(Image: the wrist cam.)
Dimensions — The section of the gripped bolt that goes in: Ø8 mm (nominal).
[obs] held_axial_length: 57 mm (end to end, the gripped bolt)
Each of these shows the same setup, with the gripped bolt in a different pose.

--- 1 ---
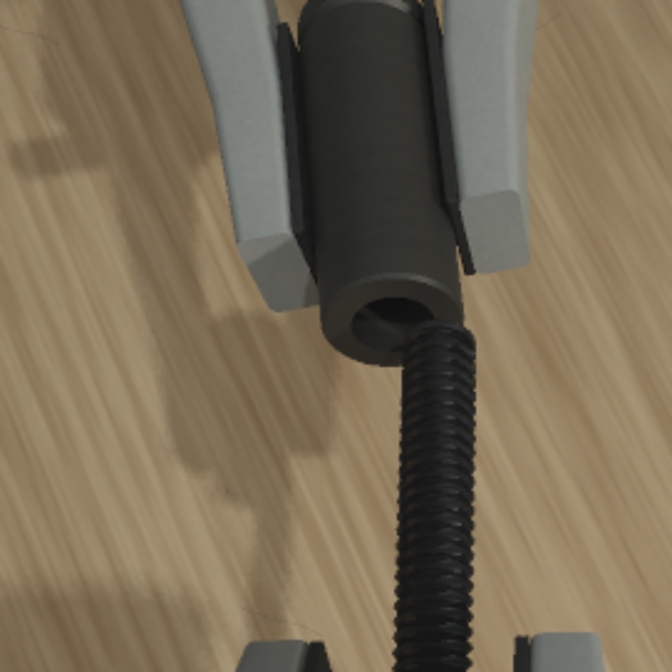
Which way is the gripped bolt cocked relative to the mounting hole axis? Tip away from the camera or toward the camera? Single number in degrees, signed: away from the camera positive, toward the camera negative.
-1

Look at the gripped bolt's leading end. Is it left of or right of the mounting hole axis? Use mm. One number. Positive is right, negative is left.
4.7

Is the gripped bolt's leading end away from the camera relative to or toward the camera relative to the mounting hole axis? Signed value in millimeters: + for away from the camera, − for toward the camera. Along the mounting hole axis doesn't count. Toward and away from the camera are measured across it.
-1.5
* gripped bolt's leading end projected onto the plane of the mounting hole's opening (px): (436, 312)

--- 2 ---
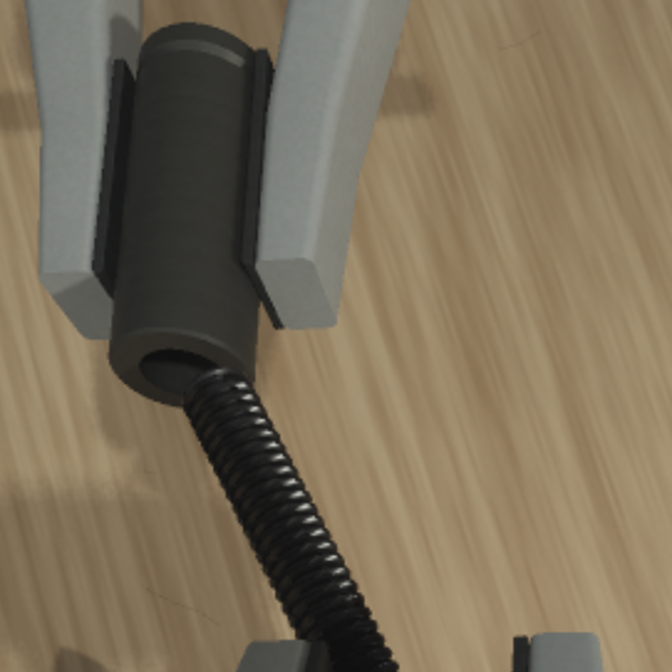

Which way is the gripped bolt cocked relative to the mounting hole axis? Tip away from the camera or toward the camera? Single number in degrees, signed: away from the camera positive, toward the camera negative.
12

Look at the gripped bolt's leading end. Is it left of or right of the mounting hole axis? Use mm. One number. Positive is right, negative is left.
3.5

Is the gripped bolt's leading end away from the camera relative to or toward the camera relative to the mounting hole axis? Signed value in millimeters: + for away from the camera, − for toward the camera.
-3.7
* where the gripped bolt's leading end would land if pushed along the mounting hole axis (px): (217, 360)

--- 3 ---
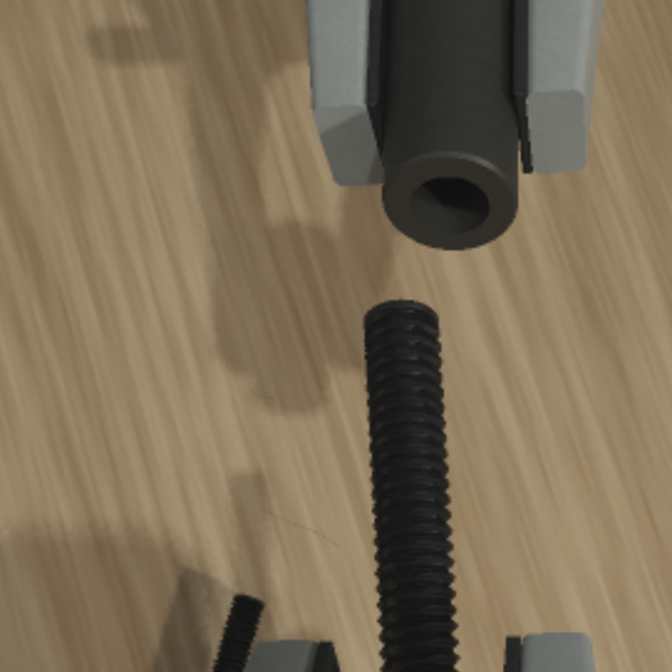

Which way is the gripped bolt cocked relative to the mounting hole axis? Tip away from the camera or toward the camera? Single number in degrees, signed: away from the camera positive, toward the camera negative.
-5

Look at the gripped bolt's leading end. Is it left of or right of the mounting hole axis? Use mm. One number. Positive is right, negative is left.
-4.9

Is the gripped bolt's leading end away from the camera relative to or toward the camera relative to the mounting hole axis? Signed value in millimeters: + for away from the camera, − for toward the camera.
-7.7
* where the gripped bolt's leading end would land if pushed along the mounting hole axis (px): (406, 150)

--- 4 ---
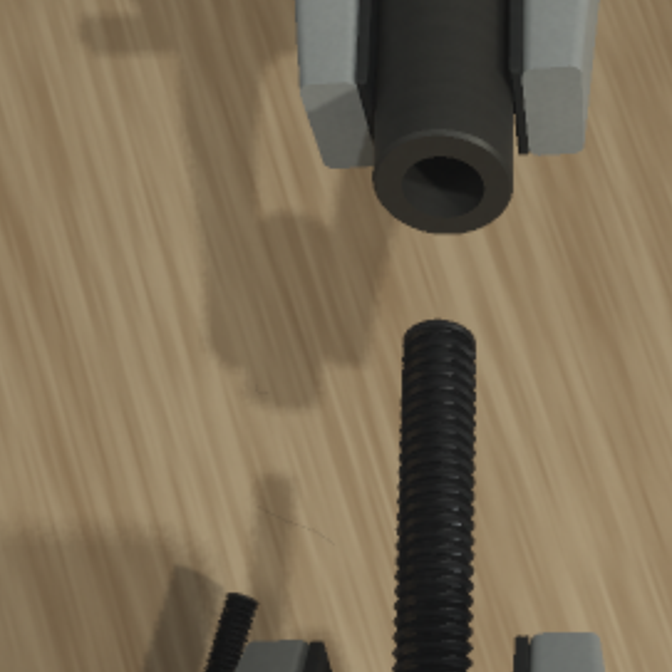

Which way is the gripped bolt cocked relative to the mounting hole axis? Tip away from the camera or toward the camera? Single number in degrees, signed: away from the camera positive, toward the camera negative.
0

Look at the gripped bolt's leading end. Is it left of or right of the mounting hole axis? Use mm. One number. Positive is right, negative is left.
0.0

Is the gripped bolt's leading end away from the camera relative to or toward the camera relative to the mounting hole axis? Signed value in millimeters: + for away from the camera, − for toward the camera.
0.0
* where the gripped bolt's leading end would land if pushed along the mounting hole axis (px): (443, 188)

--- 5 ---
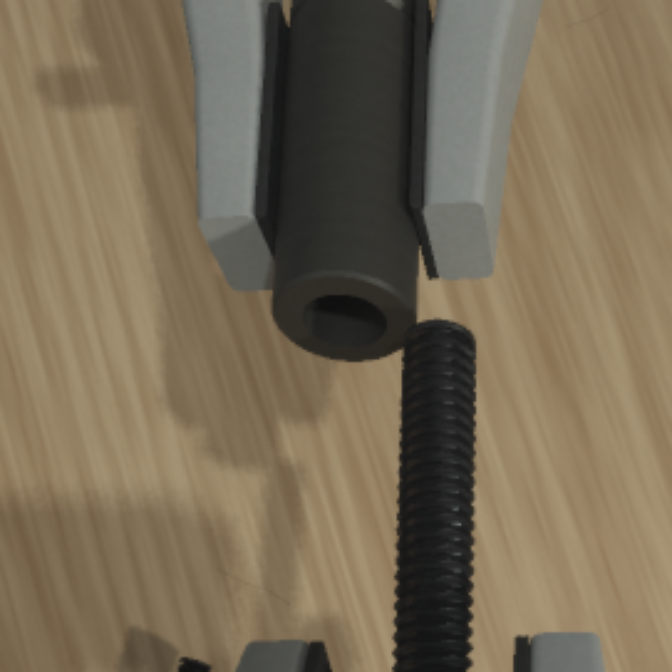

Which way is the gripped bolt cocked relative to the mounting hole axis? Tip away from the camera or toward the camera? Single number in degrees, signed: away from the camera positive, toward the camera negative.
0

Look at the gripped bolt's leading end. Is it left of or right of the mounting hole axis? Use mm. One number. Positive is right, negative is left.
10.1

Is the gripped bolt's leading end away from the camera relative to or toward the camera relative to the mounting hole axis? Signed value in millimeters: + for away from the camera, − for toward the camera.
-2.7
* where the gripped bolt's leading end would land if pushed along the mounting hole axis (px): (440, 313)

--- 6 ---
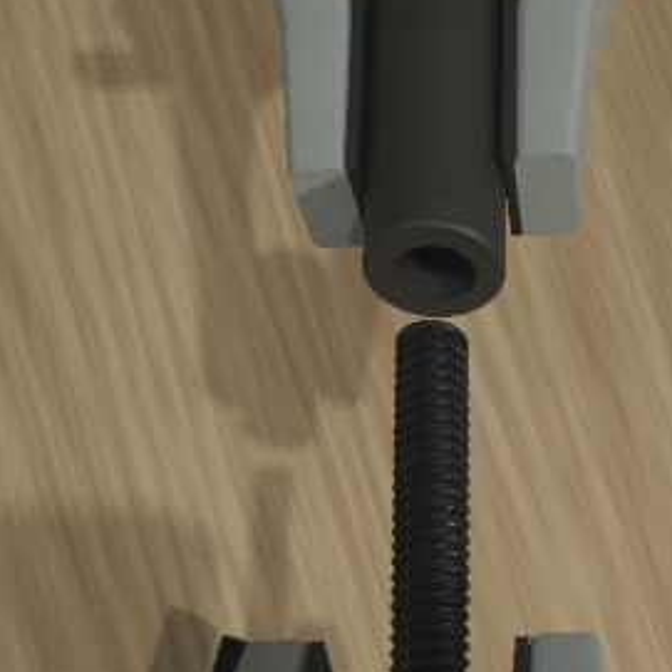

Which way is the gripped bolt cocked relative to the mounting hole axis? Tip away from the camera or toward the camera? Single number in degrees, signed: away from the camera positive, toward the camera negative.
0

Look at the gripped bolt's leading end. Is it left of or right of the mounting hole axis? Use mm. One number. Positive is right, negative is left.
-0.1

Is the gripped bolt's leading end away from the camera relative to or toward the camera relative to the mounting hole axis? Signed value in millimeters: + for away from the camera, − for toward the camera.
-0.4
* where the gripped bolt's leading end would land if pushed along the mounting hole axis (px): (433, 272)
